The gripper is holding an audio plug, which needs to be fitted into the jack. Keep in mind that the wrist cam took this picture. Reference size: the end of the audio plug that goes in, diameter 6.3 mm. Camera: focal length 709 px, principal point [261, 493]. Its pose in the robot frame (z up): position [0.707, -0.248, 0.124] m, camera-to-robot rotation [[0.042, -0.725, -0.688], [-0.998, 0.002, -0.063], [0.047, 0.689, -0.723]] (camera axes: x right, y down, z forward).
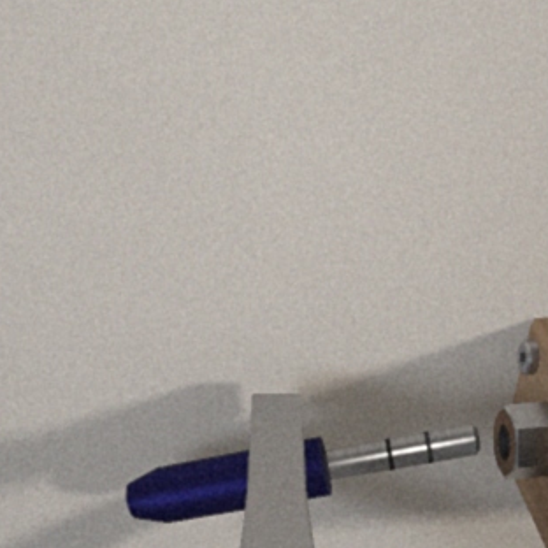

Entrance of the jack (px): [504, 442]
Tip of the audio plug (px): [478, 438]
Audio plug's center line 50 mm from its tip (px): [231, 483]
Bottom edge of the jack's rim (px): [505, 461]
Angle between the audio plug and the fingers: 90°
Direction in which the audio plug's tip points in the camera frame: [0.96, -0.17, -0.21]
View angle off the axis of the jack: 71°
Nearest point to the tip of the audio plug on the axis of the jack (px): [482, 444]
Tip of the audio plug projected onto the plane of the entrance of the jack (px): [499, 436]
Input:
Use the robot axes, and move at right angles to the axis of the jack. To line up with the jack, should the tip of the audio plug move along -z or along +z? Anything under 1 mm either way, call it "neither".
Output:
+z
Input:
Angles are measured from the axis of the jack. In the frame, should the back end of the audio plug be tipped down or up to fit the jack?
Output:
up
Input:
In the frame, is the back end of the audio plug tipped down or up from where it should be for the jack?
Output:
down
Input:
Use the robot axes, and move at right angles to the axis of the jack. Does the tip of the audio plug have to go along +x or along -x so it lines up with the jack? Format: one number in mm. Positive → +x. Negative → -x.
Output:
0.7
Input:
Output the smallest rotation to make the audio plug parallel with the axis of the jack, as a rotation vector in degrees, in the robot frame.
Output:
[5, 0, -12]
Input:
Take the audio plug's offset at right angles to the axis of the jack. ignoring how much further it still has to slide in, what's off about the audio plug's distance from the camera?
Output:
it's too far
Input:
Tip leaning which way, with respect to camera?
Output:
Toward the camera.
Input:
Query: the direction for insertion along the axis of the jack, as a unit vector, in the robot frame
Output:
[0.10, -1.00, 0.00]
